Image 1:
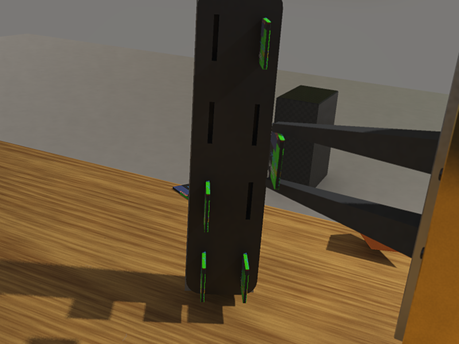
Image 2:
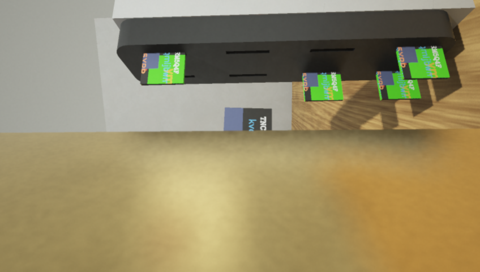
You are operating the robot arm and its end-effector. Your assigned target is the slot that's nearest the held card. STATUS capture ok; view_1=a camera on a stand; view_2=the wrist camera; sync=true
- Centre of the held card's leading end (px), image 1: (272, 145)
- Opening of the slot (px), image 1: (255, 125)
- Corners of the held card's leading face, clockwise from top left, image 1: (272, 122), (276, 122), (271, 167), (267, 167)
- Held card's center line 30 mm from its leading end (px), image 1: (279, 163)
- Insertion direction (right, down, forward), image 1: [-0.05, -0.36, 0.93]
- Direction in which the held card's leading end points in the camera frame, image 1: [-0.04, -0.32, 0.95]
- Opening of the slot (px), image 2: (247, 52)
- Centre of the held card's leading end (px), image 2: (248, 108)
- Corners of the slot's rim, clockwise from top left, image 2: (225, 51), (269, 50), (269, 53), (226, 54)
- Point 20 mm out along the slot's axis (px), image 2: (248, 83)
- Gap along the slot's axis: 0.0368 m
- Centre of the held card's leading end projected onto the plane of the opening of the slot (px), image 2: (247, 46)
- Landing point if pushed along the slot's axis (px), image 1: (264, 125)

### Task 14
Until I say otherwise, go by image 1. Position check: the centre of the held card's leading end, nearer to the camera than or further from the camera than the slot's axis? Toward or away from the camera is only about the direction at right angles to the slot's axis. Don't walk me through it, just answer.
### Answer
Further

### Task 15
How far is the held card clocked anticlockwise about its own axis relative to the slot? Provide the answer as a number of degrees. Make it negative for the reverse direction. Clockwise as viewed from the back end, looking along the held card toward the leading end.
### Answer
-1.2

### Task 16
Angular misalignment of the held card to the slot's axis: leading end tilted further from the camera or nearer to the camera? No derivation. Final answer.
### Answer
Further

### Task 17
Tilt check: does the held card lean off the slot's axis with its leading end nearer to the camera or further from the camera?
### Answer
Further
